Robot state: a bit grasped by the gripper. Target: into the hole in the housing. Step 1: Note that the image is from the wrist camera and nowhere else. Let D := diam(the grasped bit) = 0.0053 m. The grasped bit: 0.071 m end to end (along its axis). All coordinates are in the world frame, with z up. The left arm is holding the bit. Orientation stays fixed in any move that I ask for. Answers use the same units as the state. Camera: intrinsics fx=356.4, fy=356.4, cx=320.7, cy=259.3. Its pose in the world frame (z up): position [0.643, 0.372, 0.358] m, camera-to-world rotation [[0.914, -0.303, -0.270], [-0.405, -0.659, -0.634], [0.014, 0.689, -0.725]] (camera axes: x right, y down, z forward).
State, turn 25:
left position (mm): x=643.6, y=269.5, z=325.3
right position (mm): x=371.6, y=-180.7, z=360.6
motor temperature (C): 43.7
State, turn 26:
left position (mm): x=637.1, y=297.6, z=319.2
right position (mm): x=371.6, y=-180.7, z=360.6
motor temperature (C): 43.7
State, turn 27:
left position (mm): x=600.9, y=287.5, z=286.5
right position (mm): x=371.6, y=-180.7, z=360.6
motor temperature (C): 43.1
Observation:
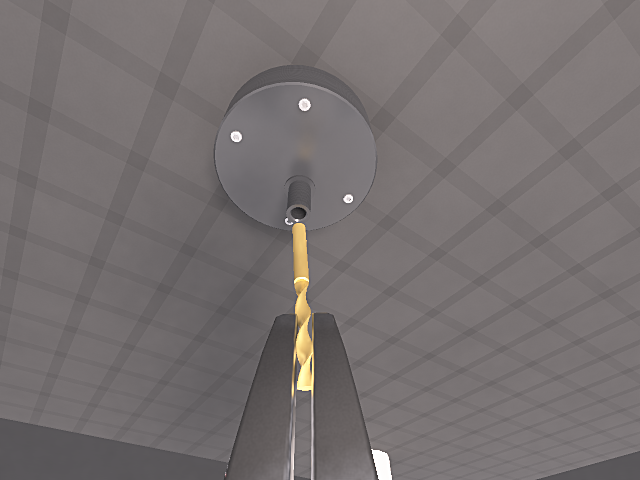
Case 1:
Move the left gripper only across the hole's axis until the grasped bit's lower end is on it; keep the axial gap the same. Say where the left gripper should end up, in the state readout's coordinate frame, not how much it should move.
x=601.5, y=289.7, z=286.5
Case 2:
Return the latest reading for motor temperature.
43.1 C
